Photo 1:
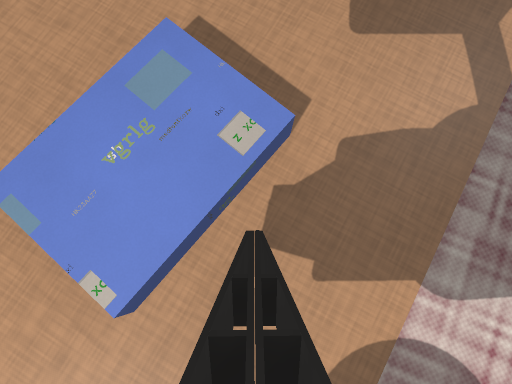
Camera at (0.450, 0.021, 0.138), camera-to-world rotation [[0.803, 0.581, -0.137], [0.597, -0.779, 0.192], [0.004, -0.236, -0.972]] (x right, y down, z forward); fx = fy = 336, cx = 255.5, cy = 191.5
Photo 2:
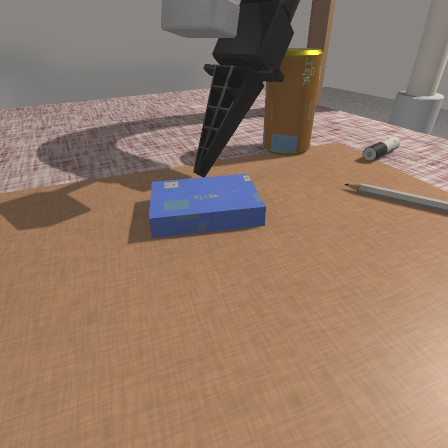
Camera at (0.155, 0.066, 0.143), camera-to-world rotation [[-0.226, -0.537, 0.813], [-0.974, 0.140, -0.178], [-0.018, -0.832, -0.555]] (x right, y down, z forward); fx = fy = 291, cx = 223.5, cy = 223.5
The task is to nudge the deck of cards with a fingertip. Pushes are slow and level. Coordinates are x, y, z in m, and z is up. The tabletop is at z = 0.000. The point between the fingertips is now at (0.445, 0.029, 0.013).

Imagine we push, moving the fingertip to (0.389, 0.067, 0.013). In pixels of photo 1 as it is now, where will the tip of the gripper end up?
(201, 91)

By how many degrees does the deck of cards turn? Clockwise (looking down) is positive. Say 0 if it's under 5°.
-38

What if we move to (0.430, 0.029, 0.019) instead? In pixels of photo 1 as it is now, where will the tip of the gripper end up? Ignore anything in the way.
(222, 221)
